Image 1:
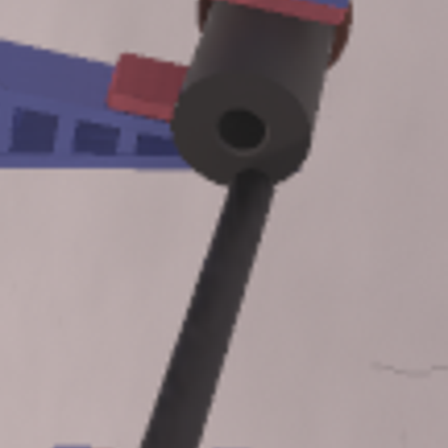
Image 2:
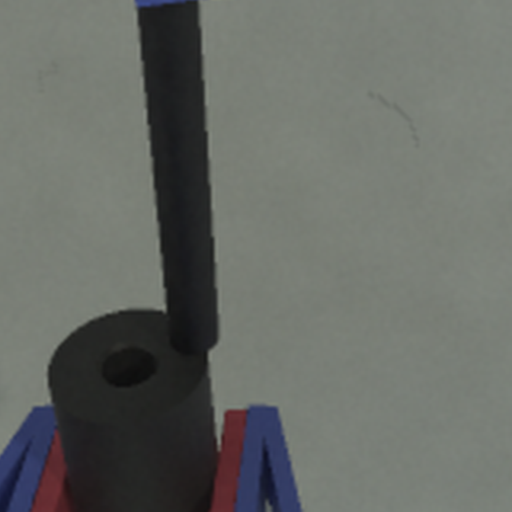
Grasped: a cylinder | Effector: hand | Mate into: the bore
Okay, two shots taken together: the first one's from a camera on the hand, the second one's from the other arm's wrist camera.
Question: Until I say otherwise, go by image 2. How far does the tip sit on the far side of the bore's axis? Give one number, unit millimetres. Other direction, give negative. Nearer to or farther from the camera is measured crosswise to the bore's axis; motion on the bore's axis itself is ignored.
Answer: 1
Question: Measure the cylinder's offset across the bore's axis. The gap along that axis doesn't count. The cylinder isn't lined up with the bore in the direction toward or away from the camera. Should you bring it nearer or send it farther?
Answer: Nearer
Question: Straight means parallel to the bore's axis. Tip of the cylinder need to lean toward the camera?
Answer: Yes
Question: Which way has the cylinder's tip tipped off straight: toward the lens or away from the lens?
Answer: Away from the lens, by 2.3°.
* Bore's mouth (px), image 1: [241, 132]
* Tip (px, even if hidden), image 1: [254, 184]
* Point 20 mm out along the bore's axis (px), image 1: [201, 269]
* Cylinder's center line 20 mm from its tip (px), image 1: [207, 329]
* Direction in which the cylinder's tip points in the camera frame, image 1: [0.10, -0.53, 0.84]
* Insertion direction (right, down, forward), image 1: [0.06, -0.51, 0.86]
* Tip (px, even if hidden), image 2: [194, 341]
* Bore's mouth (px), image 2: [128, 363]
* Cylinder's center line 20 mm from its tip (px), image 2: [179, 145]
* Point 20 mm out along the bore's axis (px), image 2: [95, 161]
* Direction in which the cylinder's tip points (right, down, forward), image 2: [-0.03, 0.81, 0.59]
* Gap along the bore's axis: 0 mm
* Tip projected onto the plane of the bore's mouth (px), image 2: [195, 343]
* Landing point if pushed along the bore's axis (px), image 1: [254, 182]
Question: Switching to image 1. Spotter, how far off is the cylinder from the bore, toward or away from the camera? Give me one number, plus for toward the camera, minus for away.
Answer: -5 mm
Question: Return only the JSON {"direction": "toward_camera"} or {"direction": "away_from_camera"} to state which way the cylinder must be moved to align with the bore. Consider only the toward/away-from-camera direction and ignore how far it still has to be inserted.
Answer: {"direction": "toward_camera"}
